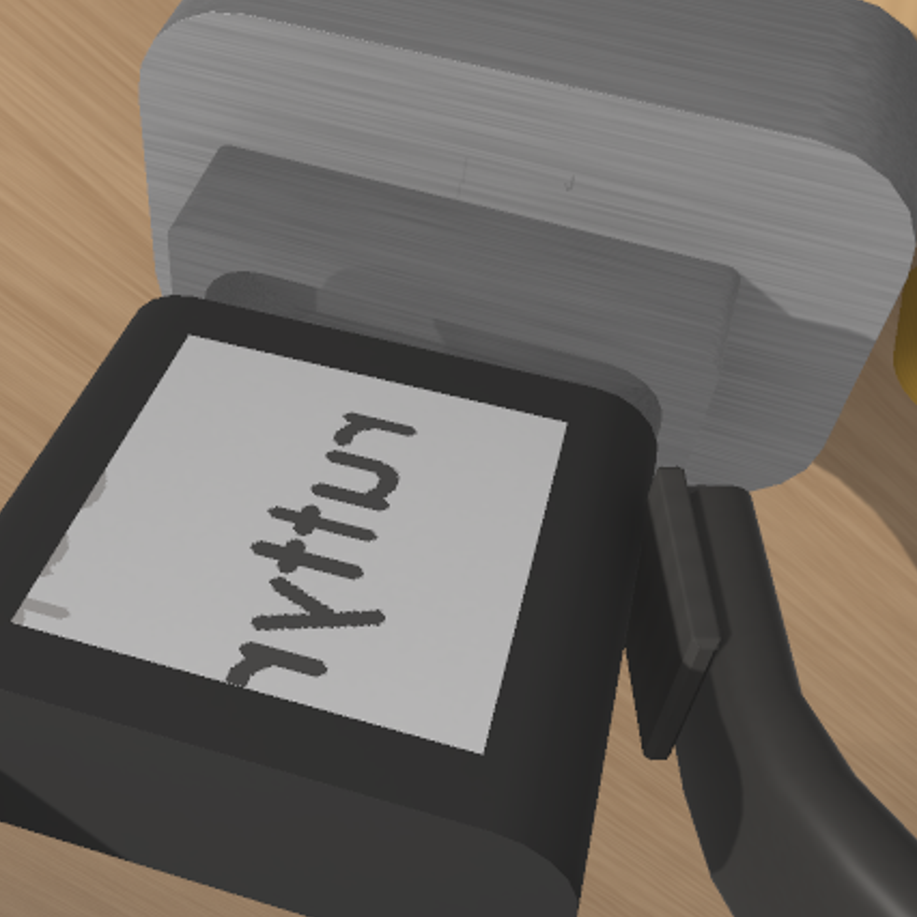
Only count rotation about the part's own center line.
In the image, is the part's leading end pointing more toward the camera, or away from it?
away

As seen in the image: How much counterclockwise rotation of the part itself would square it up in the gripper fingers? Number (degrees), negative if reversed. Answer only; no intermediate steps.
3

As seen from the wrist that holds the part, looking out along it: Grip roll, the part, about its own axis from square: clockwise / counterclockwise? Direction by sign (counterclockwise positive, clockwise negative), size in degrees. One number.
-3
